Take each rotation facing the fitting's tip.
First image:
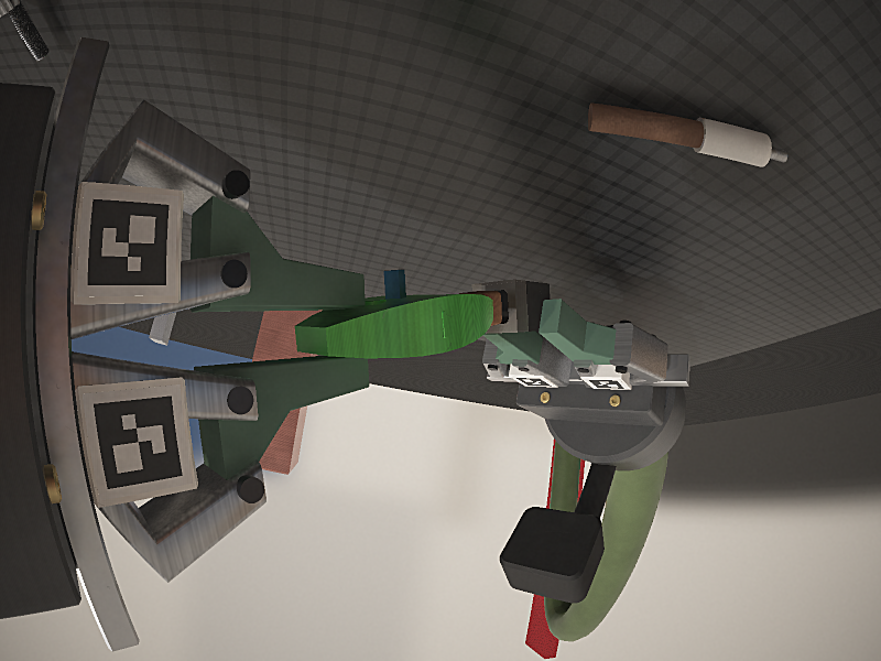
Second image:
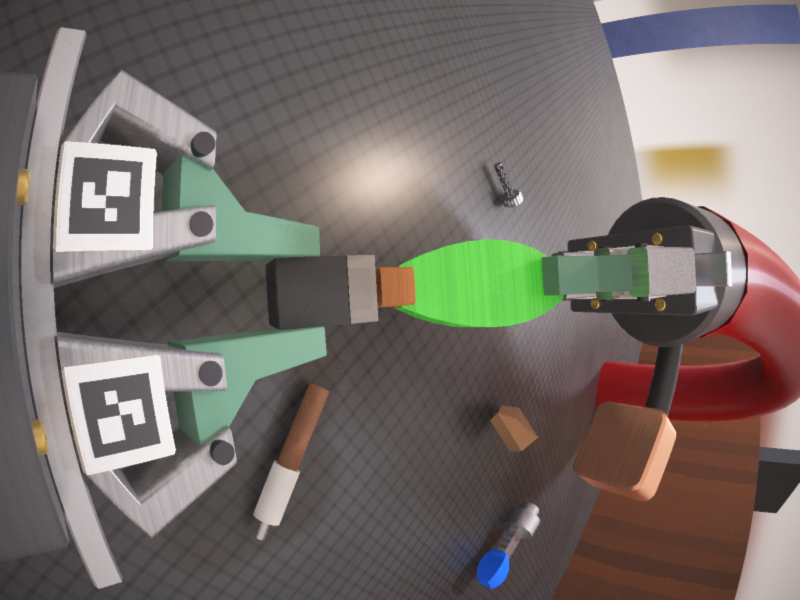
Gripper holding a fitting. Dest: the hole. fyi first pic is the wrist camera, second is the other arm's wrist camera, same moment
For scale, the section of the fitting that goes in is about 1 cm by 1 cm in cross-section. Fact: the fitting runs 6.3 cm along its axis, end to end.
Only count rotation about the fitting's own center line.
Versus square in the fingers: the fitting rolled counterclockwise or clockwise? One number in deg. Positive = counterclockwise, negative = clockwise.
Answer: 4
